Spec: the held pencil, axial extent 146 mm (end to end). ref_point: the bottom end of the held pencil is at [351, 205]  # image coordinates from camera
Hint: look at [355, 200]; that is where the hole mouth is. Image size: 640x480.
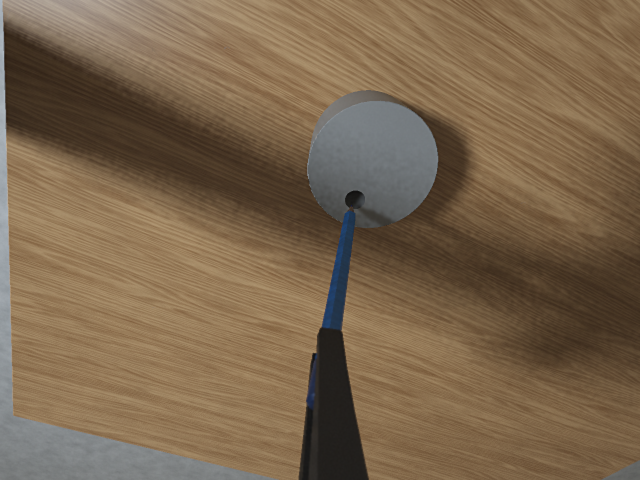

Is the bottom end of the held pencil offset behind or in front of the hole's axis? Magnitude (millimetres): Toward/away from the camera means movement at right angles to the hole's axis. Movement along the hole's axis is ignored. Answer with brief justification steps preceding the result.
Leading end at [351, 205], hole at [355, 200]
Gap along the axis ≈ 1.5 mm
Pushed straight in, it lands at [351, 204]
Its miss has a component of 4.1 px away from the viewer
Scale that way ≈ 1.4 px/mm
Offset = 4.1 / 1.4 = 2.9 mm
So: behind, 2.9 mm
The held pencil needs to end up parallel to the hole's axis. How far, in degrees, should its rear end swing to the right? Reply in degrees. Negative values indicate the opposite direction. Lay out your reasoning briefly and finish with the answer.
Leading end at [351, 205]
50 mm back along its center line: [346, 240]
If it were straight, that would be at [357, 245]
The difference has a component of 10.7 px to the left
At about 1.93 px/mm, that's 10.7 / 1.93 = 5.5 mm
Its rear end leans asin(5.5 / 50) = 6° that way, so its leading end points to the right
So: 6
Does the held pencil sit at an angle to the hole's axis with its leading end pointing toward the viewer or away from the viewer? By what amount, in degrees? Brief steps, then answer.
If it were straight, the held pencil would be seen about 25° from end-on
It's seen about 21° from end-on
Its rear end leans 25 - 21 = 4° toward the viewer, so its leading end points away from the viewer
So: away, 4°
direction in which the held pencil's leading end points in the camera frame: [0.14, -0.46, 0.88]
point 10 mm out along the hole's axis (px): [356, 206]
